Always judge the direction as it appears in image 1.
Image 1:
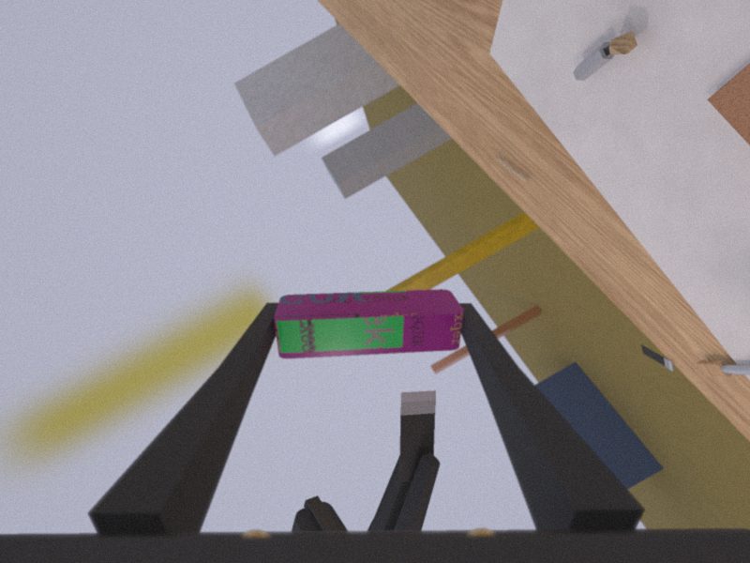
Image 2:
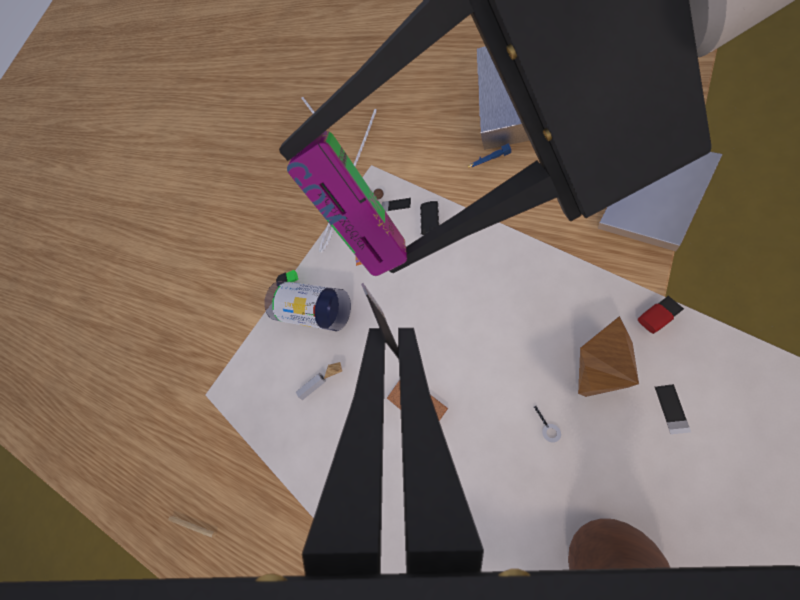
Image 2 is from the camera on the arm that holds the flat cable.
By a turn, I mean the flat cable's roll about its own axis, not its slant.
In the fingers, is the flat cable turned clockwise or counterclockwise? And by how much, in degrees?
28.6 deg clockwise
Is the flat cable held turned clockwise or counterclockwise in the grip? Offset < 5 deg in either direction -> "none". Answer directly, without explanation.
Clockwise
